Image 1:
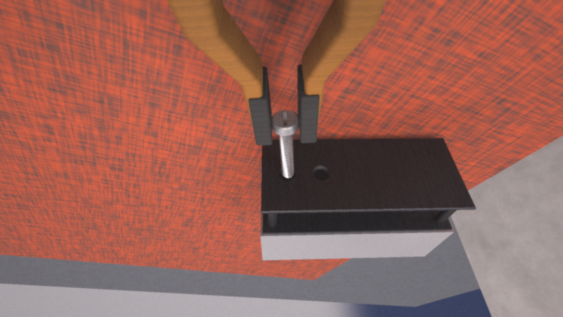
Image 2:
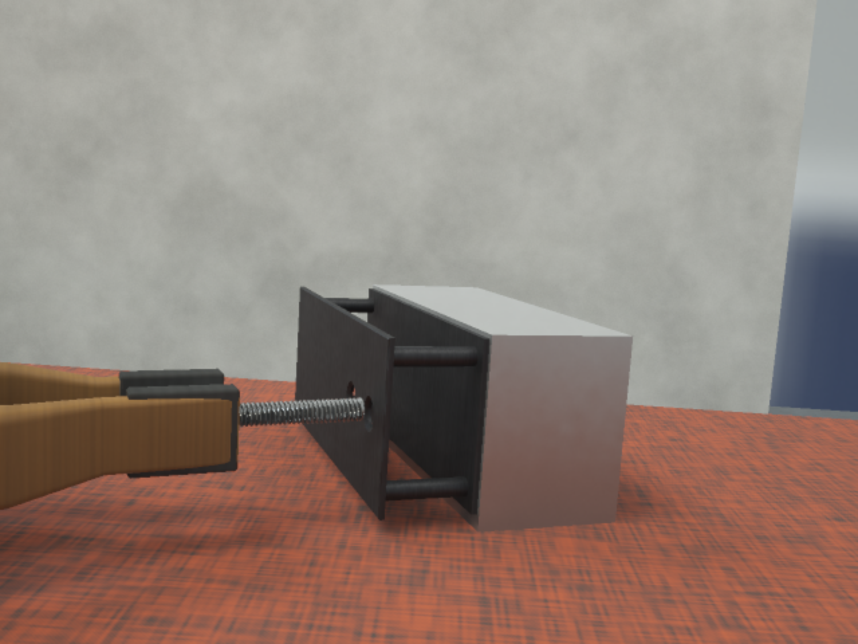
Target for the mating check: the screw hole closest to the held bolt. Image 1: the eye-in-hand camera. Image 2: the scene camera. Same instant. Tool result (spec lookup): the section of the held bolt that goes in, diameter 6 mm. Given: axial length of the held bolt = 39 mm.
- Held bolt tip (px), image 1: (287, 173)
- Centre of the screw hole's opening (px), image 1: (287, 173)
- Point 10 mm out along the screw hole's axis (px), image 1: (287, 161)
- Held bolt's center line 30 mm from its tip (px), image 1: (285, 133)
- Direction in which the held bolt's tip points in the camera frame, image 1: [0.05, 0.60, 0.80]
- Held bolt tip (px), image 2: (361, 409)
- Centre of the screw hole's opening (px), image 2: (368, 413)
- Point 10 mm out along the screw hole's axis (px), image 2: (329, 414)
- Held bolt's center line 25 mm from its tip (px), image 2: (263, 413)
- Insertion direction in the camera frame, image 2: [0.94, 0.01, 0.34]
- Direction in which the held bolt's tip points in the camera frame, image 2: [0.92, -0.01, 0.40]
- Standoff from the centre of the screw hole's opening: 1.8 mm
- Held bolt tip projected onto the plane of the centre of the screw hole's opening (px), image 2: (368, 409)
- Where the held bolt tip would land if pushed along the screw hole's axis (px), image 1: (287, 175)
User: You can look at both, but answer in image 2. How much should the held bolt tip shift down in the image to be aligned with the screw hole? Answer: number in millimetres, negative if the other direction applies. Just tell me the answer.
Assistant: 1.2
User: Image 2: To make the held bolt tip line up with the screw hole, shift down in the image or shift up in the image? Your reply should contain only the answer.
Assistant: Down
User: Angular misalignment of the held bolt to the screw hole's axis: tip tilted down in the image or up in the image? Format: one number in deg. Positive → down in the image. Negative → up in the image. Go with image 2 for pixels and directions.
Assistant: -1
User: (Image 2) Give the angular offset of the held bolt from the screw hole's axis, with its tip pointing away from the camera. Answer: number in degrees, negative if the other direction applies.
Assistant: 4
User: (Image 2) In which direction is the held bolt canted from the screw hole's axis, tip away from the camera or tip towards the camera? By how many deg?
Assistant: Away, 4 degrees
